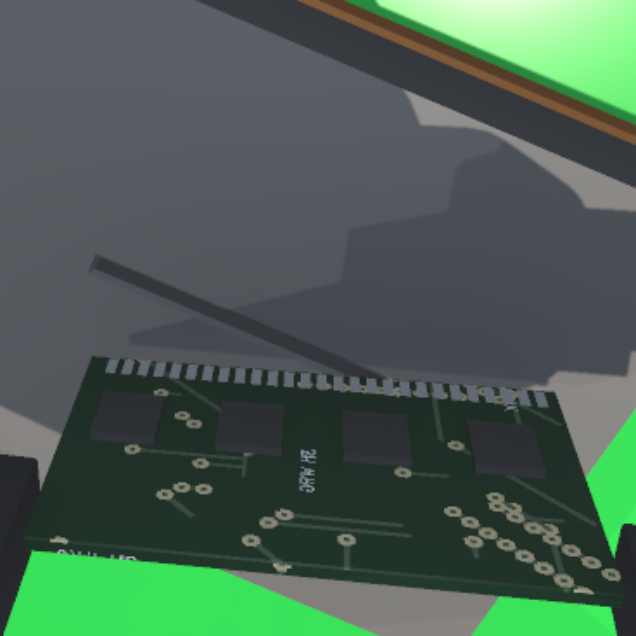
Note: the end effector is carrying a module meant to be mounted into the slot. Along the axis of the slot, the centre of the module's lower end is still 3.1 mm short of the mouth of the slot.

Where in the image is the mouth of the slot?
(305, 353)
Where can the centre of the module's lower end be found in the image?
(317, 378)
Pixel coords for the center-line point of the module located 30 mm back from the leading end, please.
(315, 528)
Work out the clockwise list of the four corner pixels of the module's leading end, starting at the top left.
(98, 355), (547, 390), (546, 402), (98, 367)
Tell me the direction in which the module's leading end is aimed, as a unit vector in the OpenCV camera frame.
[0.13, -0.32, 0.94]
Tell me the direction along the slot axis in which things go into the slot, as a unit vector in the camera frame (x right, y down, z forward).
[0.15, -0.40, 0.90]
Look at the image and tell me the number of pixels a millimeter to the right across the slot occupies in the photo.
8.0
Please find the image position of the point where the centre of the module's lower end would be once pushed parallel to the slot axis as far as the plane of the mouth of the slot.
(318, 364)
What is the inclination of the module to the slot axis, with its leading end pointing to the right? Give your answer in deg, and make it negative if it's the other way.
-1
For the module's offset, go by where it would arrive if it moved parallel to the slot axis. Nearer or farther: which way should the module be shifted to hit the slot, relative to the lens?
Nearer
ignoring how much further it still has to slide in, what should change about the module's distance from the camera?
make it closer
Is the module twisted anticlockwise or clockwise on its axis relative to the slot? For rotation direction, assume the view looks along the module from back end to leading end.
Anticlockwise
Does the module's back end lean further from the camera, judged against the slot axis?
No
